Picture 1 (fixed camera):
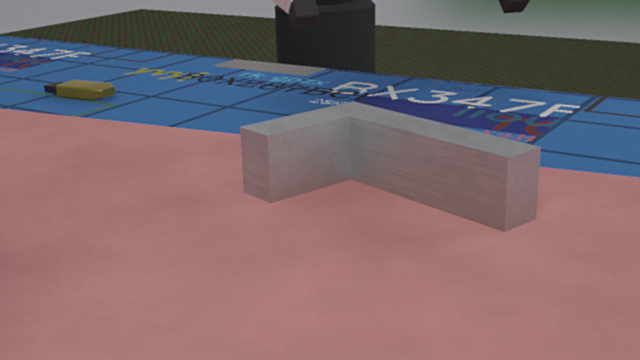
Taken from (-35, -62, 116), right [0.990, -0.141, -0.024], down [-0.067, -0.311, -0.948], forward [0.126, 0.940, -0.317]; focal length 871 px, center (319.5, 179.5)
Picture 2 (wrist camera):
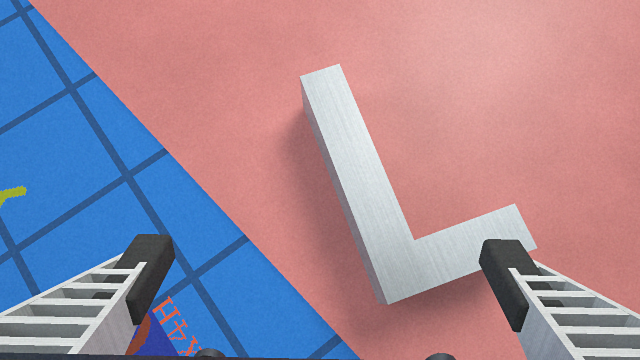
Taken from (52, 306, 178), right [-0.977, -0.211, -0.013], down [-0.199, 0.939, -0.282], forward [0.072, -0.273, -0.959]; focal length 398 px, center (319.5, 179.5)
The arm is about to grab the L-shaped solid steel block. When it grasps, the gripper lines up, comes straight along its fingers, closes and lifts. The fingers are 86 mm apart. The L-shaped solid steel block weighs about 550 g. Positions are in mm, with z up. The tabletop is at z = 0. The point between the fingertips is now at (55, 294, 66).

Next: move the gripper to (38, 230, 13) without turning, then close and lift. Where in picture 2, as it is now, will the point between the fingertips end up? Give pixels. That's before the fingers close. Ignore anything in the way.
(392, 129)

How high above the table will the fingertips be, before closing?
13 mm

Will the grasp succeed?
Yes

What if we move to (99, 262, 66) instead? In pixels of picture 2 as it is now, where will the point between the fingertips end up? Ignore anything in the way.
(209, 116)

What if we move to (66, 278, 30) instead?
(306, 212)

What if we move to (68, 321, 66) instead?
(256, 341)

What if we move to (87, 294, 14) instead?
(249, 246)
